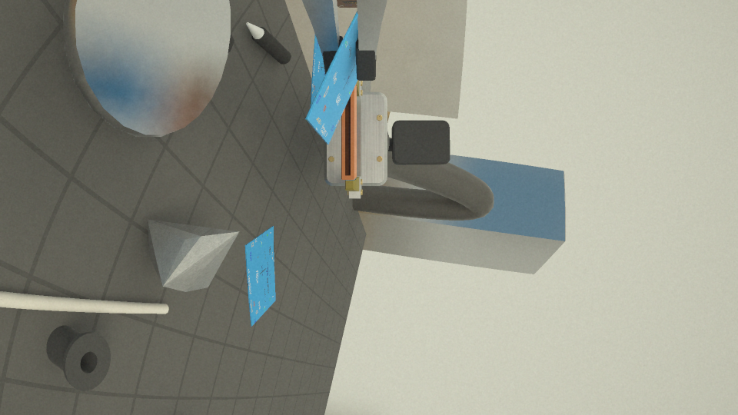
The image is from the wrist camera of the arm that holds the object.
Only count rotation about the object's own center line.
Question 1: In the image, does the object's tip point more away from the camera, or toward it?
Away
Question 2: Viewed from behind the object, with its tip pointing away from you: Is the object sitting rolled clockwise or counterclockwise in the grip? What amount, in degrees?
24 degrees clockwise
